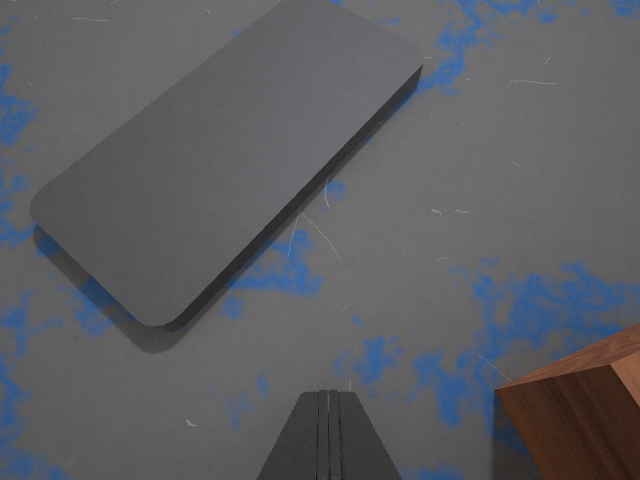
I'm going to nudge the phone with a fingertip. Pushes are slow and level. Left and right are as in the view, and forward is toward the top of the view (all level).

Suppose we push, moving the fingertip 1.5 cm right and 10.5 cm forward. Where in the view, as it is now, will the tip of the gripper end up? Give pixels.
(366, 100)

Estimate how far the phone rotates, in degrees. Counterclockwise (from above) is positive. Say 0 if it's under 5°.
11

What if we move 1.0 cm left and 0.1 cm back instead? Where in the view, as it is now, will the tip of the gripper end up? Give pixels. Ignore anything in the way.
(290, 407)

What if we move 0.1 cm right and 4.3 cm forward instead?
(331, 253)
